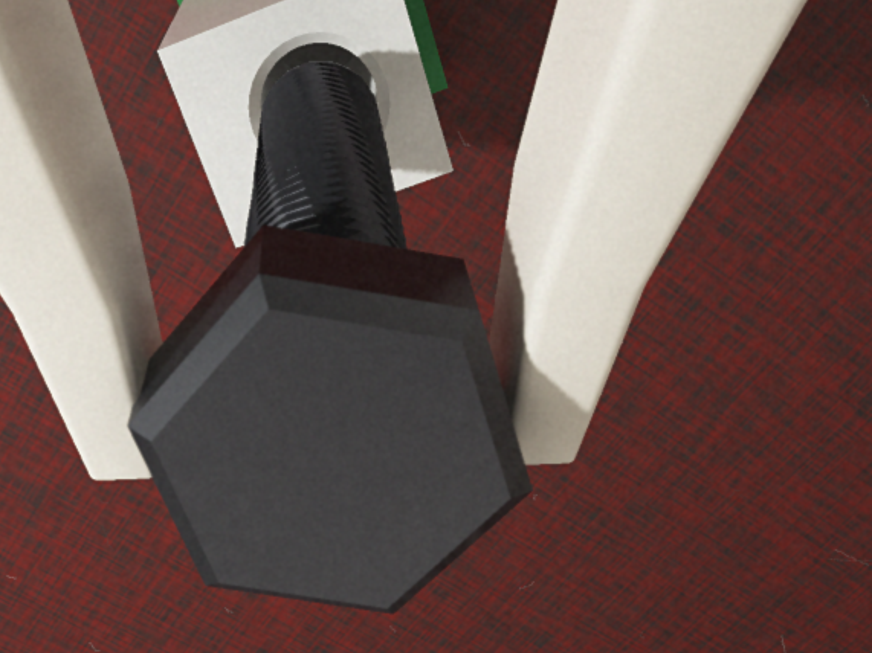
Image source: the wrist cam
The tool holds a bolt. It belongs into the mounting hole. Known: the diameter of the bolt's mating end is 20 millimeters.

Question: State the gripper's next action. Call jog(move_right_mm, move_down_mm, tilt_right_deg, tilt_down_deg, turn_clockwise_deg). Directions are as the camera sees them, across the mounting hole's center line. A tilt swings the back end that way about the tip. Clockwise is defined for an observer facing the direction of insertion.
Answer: jog(0.0, -0.1, 0, 0, 0)
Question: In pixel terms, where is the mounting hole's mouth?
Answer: (319, 107)
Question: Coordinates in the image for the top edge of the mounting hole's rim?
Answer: (320, 44)
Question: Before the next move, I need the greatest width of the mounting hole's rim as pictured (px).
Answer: 122 px
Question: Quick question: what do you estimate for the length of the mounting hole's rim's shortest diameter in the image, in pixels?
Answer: 117 px
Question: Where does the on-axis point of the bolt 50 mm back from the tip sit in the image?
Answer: (323, 221)
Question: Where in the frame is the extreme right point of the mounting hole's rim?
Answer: (378, 107)
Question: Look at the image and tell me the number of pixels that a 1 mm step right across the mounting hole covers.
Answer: 5.8
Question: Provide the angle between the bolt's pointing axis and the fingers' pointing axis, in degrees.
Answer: 65°
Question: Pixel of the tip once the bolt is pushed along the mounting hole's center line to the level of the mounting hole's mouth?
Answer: (319, 107)
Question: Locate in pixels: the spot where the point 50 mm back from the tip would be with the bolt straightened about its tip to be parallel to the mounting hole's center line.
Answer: (322, 219)
